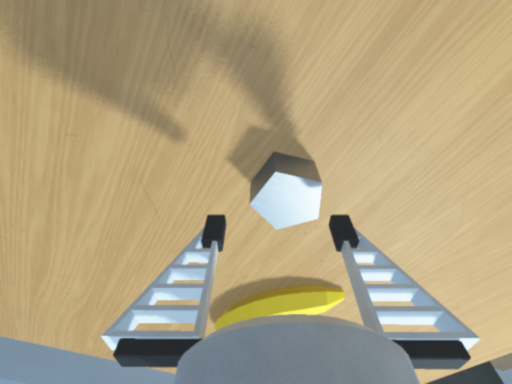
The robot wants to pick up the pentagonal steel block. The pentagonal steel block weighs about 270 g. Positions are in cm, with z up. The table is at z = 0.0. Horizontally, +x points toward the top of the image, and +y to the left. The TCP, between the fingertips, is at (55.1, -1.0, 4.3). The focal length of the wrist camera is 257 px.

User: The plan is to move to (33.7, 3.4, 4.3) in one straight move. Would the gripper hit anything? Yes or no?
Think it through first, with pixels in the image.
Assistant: Path of the gripper's tip: (277, 220) to (225, 370)
Height above the table: 4.3 cm to 4.3 cm
Nothing is in the way.
Answer: No
